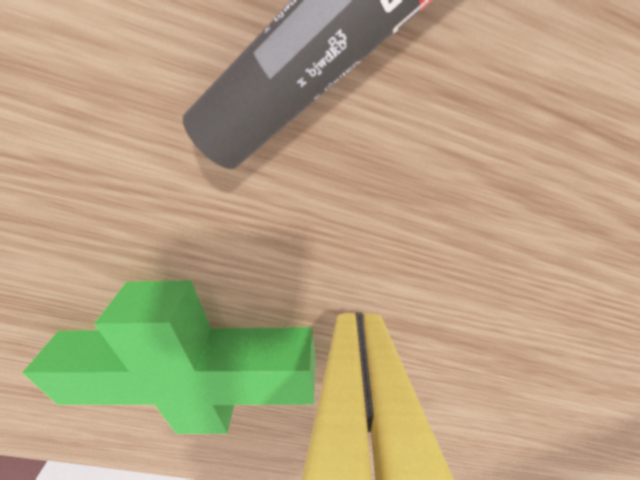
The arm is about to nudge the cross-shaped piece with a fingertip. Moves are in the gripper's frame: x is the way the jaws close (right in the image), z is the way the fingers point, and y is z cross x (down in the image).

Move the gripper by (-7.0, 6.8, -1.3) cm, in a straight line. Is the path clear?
No.

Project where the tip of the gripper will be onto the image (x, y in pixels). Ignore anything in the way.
(192, 443)

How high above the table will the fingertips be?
2.4 cm
